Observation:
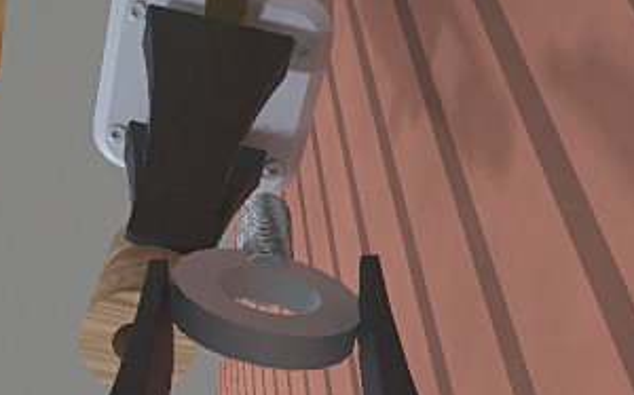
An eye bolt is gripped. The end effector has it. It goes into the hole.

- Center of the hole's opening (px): (136, 344)
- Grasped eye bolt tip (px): (265, 215)
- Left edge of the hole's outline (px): (112, 339)
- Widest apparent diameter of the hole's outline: 50 px
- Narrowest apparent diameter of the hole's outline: 42 px
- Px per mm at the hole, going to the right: 6.1
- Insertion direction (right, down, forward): [0.03, -0.43, 0.90]
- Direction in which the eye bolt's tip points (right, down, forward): [0.00, -0.38, 0.93]
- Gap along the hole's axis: 2 mm
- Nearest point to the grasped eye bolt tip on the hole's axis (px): (135, 349)
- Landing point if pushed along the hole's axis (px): (266, 211)
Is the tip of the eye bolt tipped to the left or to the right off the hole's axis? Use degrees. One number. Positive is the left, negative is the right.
0.9
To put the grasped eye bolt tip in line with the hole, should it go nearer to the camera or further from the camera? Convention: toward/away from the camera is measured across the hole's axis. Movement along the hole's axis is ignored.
Further
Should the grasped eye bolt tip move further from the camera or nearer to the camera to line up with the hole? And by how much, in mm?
Further, 28 mm
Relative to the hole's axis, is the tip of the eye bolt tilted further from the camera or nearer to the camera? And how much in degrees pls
Further, 3.7°
